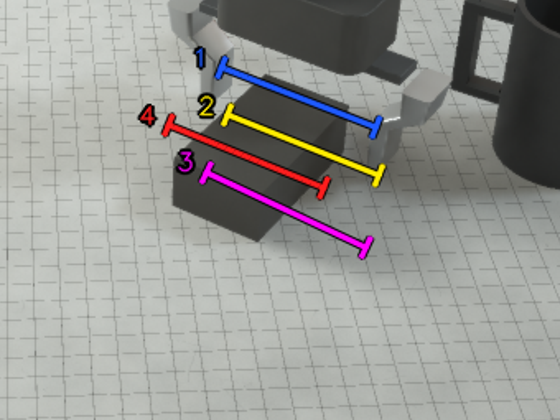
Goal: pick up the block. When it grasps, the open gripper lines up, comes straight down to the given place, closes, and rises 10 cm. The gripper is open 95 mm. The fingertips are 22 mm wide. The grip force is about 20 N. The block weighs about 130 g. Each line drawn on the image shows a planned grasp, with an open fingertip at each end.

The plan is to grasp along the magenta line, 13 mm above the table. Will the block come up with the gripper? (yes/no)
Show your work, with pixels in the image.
Open fingertips: (206, 172) and (365, 247)
Way in: a finger hits the block at (218, 135).
Answer: no
